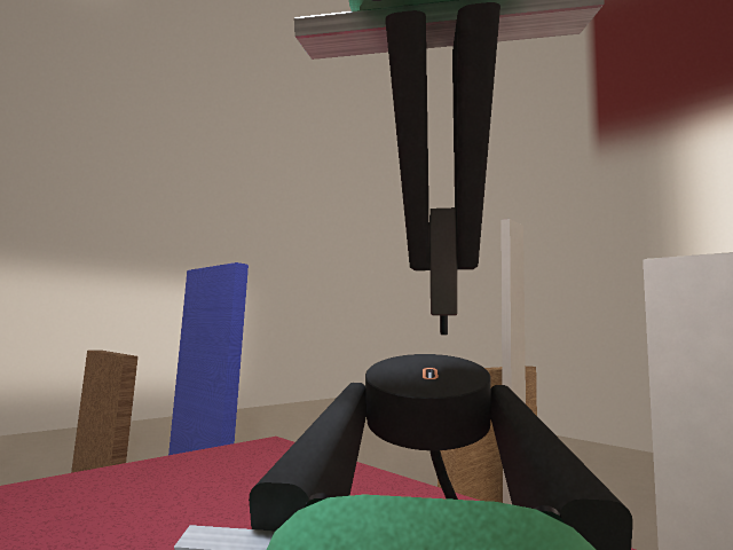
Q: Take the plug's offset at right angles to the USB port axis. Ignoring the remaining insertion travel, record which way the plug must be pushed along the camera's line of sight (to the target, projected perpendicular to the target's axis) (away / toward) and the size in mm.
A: Toward, 3.3 mm

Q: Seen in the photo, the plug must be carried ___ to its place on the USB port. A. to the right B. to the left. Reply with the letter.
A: B
